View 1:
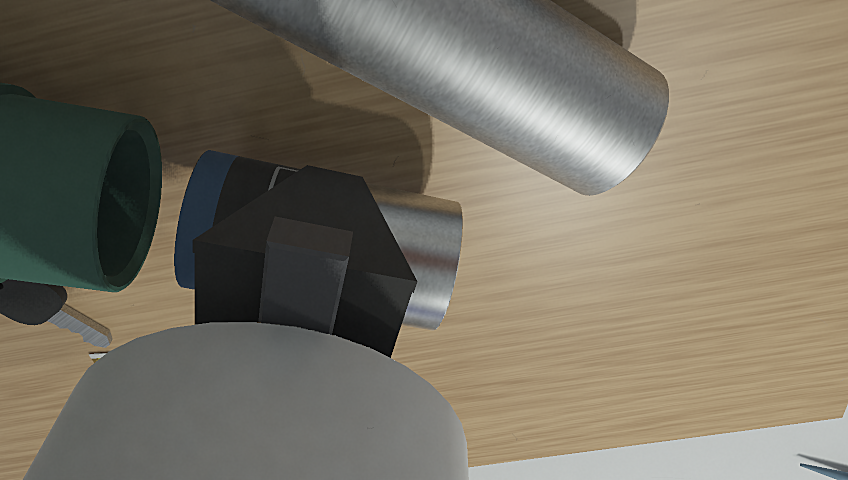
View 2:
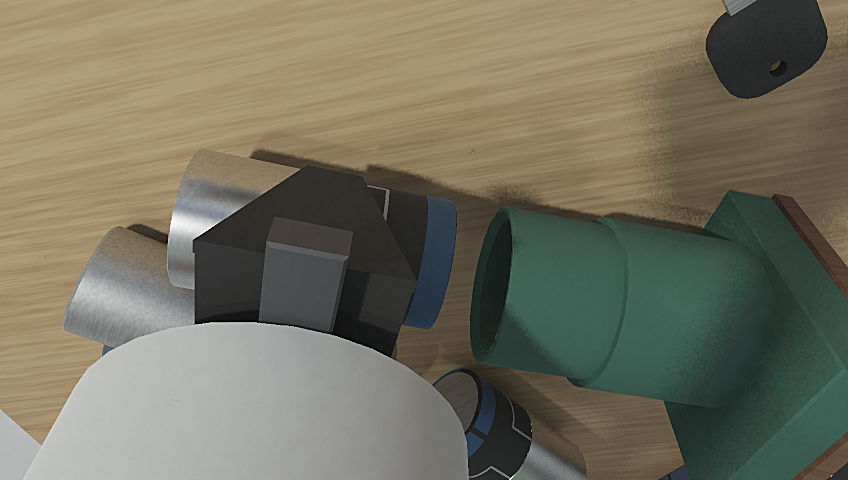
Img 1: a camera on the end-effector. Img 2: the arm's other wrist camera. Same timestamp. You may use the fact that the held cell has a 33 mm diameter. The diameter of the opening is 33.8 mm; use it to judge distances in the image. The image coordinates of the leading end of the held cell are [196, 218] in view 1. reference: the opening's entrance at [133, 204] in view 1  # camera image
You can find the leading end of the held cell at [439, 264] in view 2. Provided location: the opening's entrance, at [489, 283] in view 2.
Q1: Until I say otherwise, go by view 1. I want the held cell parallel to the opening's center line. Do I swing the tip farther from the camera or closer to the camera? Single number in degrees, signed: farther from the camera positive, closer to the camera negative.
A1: 0
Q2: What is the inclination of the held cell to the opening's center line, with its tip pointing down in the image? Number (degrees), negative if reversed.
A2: -3
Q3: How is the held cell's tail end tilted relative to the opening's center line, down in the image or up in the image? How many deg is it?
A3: Down, 3 degrees
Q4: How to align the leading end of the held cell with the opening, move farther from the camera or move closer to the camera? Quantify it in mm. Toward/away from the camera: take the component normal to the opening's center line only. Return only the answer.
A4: Closer, 2.5 mm
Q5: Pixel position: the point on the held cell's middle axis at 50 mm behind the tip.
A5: [402, 257]
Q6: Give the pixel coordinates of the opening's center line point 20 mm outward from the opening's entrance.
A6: [223, 218]
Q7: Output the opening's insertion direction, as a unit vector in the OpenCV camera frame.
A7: [-0.98, -0.15, -0.15]
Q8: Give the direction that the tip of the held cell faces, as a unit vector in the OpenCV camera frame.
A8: [-0.97, -0.19, -0.16]
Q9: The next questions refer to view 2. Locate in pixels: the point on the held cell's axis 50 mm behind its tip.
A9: [237, 226]
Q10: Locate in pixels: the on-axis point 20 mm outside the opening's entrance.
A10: [412, 270]
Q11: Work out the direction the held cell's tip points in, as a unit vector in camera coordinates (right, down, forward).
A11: [0.97, 0.19, 0.16]
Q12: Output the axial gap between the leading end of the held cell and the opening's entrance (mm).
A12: 13.5 mm
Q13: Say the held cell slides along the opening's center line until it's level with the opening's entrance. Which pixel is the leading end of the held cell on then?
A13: [491, 273]
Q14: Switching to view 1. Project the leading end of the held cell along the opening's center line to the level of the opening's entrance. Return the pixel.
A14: [136, 209]
